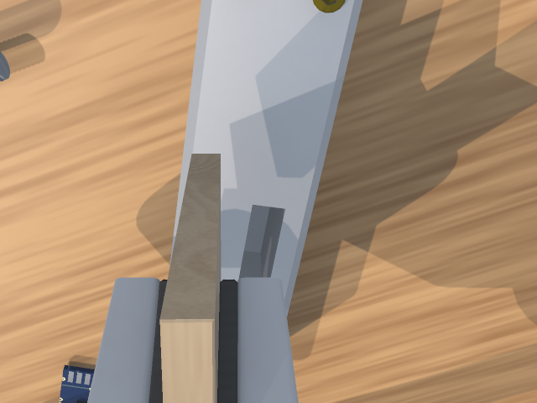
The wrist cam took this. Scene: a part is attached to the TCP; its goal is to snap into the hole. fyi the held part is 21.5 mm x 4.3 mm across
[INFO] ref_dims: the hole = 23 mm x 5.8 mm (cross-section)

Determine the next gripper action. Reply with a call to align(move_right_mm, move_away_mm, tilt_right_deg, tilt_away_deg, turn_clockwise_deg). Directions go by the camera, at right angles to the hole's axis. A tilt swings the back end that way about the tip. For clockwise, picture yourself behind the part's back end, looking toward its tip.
align(8.6, 15.2, -1, 11, 8)
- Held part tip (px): (206, 220)
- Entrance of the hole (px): (258, 260)
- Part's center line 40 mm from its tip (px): (194, 371)
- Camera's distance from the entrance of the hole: 11.9 cm
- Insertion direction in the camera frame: [-0.04, -0.50, 0.86]
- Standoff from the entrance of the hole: 11.0 mm
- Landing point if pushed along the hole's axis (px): (209, 186)
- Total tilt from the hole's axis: 11°
